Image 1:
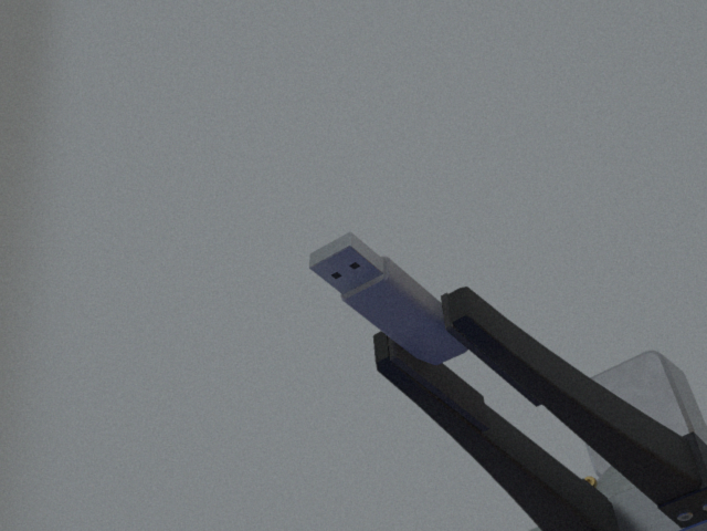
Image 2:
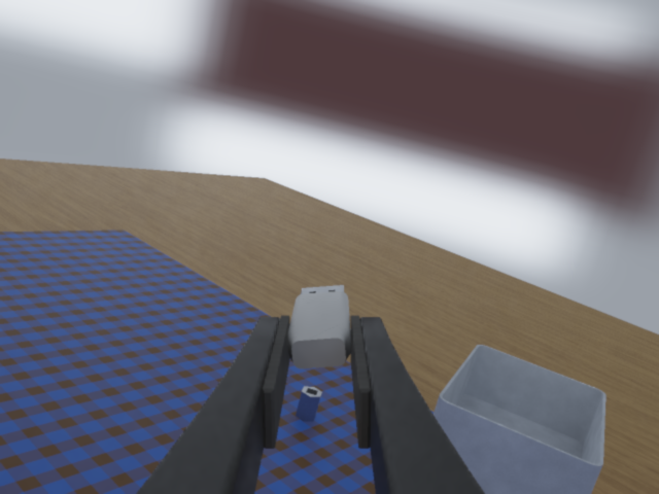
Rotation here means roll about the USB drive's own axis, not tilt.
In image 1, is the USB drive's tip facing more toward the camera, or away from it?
toward

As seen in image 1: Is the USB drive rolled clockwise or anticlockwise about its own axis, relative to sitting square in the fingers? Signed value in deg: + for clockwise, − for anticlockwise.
5

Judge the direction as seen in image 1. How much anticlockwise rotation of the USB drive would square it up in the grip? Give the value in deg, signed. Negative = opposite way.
5
